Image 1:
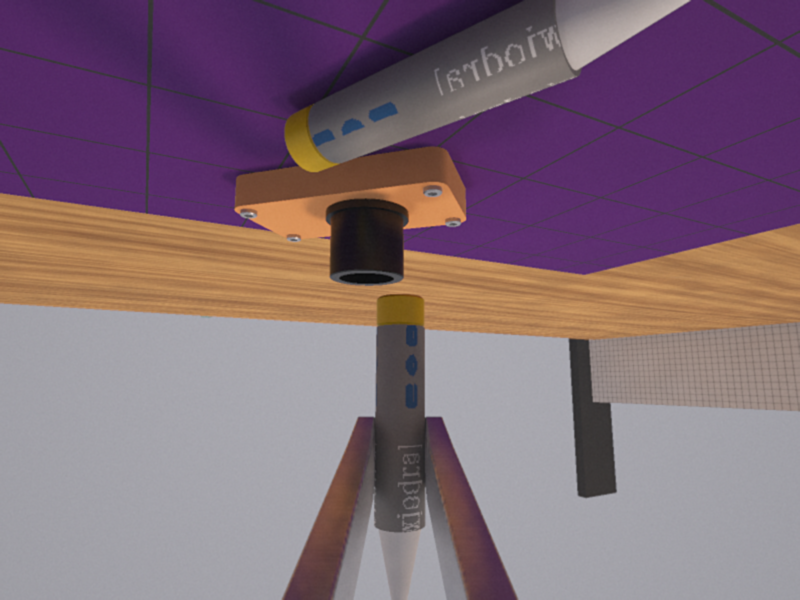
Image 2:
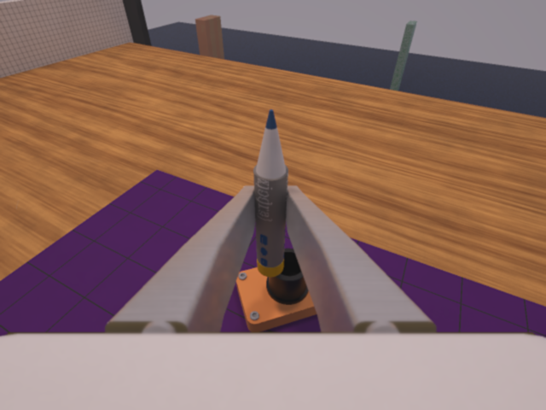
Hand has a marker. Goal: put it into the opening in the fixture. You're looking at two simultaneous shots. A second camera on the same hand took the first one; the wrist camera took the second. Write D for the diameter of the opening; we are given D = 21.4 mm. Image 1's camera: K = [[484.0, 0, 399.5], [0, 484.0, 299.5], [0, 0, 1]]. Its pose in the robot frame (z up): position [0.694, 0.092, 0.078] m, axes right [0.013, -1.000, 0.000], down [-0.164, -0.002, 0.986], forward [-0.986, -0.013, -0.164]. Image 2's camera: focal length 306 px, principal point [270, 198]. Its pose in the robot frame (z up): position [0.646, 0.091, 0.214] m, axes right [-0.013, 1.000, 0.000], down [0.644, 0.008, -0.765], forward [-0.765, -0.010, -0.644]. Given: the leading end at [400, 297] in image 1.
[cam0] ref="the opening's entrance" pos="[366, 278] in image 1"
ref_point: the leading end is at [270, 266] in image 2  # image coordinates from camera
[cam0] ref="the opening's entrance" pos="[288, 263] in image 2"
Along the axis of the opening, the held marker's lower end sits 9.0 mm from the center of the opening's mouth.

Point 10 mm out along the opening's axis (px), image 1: [366, 304]
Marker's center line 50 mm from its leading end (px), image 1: [400, 439]
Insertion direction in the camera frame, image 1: [0.00, -0.99, 0.16]
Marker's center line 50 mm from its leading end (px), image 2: [270, 211]
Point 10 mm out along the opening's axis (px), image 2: [289, 254]
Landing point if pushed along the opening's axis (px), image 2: [270, 275]
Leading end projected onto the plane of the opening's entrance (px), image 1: [400, 273]
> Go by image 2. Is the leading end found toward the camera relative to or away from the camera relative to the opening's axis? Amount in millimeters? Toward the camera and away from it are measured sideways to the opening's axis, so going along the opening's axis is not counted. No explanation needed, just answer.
Toward, 10 mm
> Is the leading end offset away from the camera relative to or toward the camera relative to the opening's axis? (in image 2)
Toward
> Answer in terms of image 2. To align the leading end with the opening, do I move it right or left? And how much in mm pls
Right, 13 mm
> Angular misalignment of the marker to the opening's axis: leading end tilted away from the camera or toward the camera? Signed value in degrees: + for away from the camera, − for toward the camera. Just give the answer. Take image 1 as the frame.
0
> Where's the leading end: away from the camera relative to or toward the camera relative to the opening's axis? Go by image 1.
Toward
